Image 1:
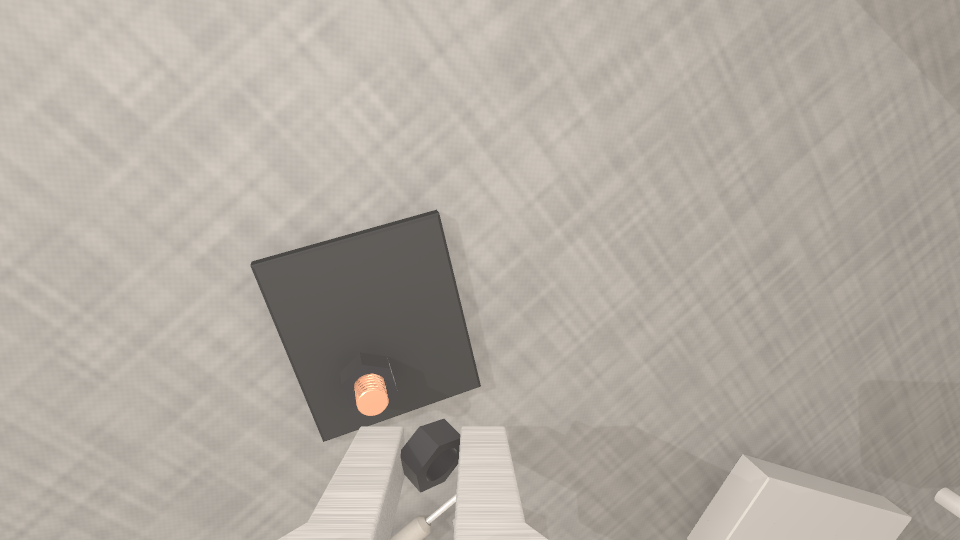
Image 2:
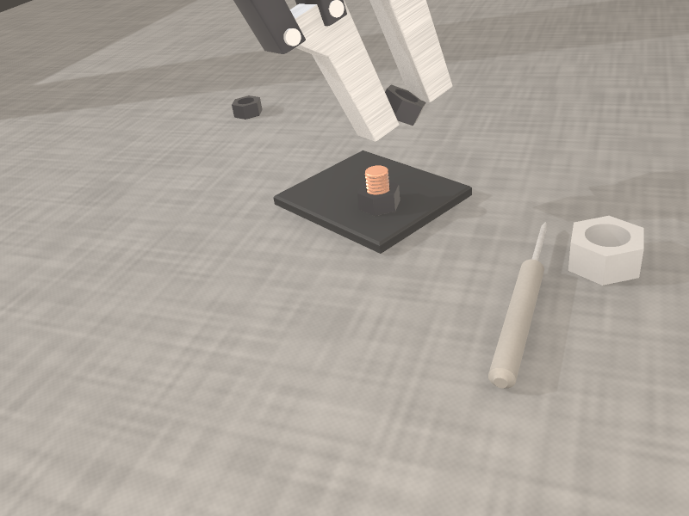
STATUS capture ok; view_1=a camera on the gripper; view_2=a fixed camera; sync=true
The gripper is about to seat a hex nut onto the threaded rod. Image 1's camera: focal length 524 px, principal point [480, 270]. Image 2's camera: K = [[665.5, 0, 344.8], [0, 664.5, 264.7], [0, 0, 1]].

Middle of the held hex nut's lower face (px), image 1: [422, 444]
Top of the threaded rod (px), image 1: [372, 403]
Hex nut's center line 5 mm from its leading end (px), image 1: [436, 459]
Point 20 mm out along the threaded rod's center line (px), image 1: [382, 456]
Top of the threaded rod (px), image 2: [376, 170]
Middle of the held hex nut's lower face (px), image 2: [397, 114]
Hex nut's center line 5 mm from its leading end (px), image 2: [404, 100]
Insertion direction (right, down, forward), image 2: [0.11, 0.82, 0.56]
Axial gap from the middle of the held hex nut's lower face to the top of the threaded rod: 17 mm
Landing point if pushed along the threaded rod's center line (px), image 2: [400, 162]
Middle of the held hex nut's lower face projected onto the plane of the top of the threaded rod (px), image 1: [410, 400]

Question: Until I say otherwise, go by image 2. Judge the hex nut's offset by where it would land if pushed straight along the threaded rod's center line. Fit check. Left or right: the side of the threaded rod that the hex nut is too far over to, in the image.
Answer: Right

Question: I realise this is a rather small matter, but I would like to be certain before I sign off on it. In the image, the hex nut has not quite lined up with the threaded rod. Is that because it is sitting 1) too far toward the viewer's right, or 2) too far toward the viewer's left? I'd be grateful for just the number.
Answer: 1

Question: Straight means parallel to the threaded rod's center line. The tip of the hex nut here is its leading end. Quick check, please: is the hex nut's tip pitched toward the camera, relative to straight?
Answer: Yes

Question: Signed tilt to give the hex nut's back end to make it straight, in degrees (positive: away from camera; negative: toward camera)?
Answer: -4°

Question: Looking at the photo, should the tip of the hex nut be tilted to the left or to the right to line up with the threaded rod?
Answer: To the right.

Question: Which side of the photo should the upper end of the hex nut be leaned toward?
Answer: The left.

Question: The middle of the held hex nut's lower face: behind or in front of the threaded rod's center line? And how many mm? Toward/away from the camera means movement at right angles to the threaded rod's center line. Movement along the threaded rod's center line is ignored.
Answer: Behind, 4 mm

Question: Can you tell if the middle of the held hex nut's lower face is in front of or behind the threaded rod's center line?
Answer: Behind
